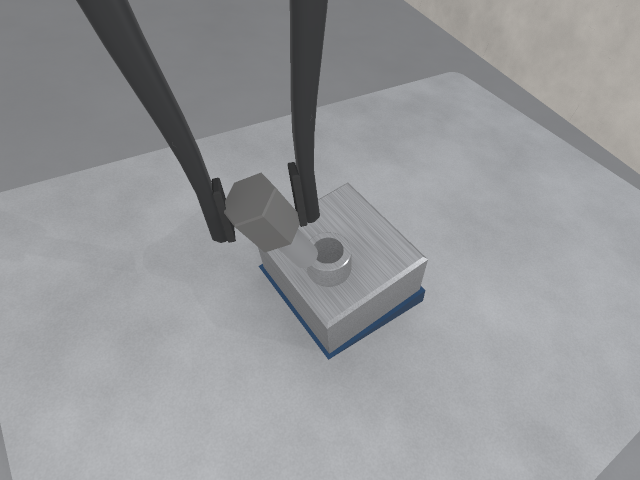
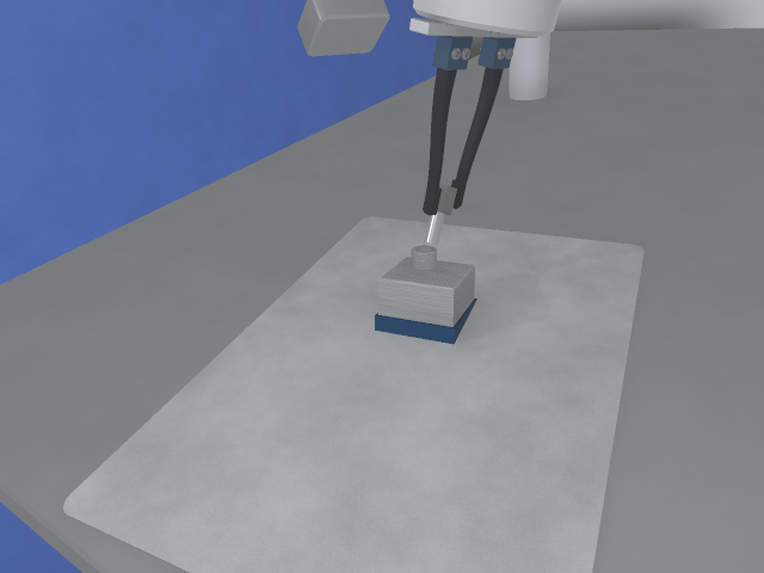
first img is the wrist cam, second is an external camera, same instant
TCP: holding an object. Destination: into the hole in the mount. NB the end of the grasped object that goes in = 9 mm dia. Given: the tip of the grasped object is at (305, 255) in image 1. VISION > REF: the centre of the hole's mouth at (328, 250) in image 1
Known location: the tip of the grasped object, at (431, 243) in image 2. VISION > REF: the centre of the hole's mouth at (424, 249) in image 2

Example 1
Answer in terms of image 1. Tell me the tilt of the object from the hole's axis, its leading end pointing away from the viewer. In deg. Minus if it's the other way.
5
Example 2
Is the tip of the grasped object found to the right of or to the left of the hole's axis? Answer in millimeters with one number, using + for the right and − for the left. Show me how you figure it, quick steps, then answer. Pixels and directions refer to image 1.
Leading end at (305, 255), hole at (328, 250)
Gap along the axis ≈ 1.8 mm
Pushed straight in, it lands at (305, 258)
Its miss has a component of 22.8 px to the left
Scale that way ≈ 2.92 px/mm
Offset = 22.8 / 2.92 = 7.8 mm
=> -7.8
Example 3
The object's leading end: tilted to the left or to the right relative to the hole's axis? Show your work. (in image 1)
Leading end at (305, 255)
30 mm back along its center line: (261, 212)
If it were straight, that would be at (297, 197)
The difference has a component of 37.3 px to the left
At about 3.55 px/mm, that's 37.3 / 3.55 = 10.5 mm
Its rear end leans asin(10.5 / 30) = 20° that way, so its leading end points to the right
=> right
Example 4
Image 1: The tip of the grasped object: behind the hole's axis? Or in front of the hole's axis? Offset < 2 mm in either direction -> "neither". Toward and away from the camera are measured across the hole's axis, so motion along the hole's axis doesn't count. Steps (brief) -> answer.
Image 1: leading end at (305, 255), hole at (328, 250)
Image 2: leading end at (431, 243), hole at (424, 249)
Let g be the gap along the axis, d the offset away from image 1's camera, and s the offset to the right in image 1
s ≈ -7.8 mm
In image 1 it looks -1.4 mm out along the axis: 0.56 g + 0.83 d + 0.04 s = -1.4
In image 2 it looks 3.8 mm out along the axis: 0.95 g - 0.23 d - 0.19 s = 3.8
Solving: g = 1.8 mm, d = -2.5 mm
=> in front
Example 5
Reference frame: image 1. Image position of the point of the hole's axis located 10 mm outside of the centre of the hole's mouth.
(326, 233)
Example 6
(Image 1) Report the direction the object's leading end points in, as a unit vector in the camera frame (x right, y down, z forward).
[0.39, 0.44, 0.81]
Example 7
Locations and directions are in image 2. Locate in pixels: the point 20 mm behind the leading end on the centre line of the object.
(438, 212)
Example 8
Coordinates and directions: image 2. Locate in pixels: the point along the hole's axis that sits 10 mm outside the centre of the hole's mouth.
(424, 233)
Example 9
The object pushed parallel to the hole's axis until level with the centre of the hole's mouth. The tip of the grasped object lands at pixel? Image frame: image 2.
(431, 245)
